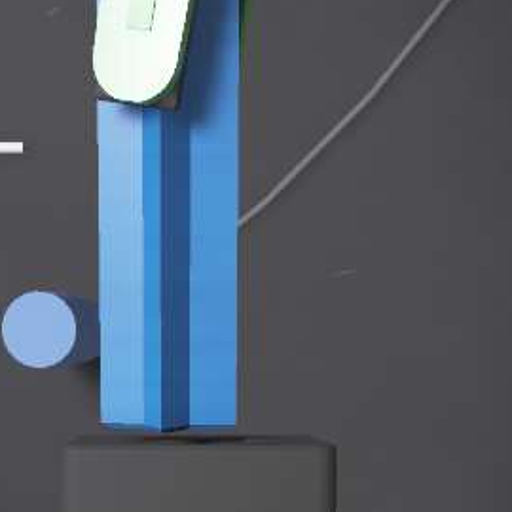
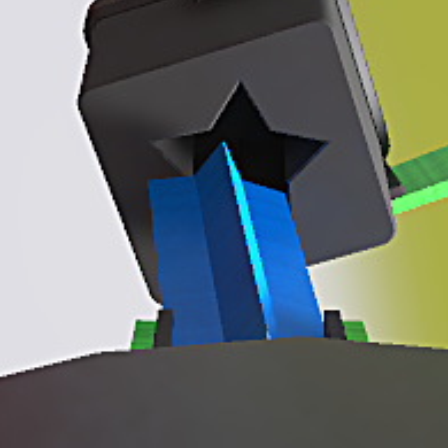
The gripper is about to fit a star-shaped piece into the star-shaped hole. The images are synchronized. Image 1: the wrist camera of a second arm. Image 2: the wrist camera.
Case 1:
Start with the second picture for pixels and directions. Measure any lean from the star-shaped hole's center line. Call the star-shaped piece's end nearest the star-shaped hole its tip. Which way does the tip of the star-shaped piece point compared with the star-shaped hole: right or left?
Left

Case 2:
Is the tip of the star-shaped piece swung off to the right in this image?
No.

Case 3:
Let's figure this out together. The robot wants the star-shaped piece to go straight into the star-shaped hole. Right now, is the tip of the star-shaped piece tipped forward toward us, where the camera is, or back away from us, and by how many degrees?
Back away from us, 2 degrees.

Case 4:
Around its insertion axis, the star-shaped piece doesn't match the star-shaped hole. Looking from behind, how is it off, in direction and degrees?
Clockwise by 8°

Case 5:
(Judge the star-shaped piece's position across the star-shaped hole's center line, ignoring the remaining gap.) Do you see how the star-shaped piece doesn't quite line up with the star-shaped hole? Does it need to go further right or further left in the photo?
It needs to go further right.

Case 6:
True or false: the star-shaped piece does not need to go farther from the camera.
True
